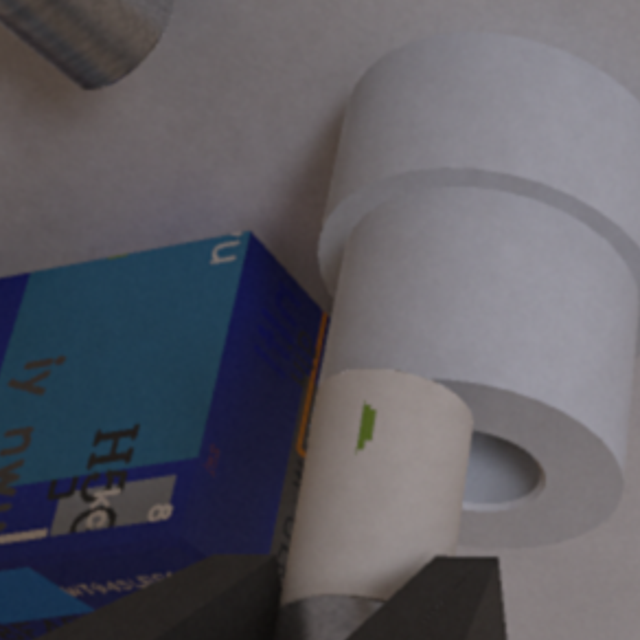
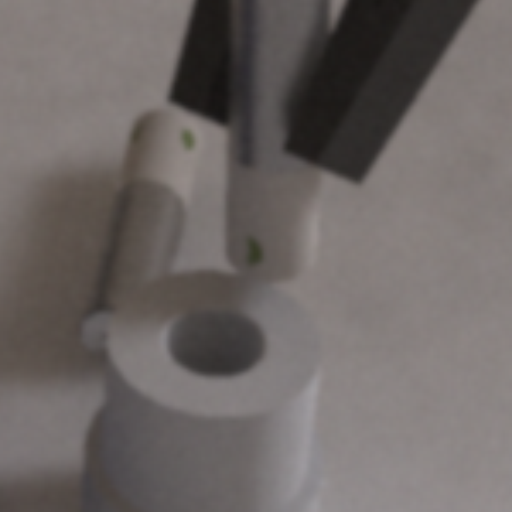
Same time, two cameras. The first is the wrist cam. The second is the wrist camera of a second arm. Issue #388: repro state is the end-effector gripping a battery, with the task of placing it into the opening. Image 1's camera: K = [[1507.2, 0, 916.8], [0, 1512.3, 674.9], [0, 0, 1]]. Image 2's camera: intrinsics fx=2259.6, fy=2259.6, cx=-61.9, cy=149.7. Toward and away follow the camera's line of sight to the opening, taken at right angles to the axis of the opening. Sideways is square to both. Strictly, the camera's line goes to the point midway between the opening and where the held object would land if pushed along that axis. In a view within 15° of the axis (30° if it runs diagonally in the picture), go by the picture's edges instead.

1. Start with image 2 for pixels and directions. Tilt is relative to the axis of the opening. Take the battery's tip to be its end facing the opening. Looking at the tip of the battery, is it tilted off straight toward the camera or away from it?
Away
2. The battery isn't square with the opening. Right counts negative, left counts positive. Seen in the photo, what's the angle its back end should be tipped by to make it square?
-2.9°
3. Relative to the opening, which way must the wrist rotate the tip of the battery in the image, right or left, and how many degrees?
Left, 2.9 degrees
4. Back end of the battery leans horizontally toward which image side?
Left
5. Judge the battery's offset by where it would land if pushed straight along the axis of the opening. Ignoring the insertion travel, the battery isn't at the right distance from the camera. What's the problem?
It's too far from the camera.
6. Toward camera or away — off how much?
12 mm away from the camera.
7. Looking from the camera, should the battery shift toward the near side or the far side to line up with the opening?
Near side
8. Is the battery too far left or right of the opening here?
right
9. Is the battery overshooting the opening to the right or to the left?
right
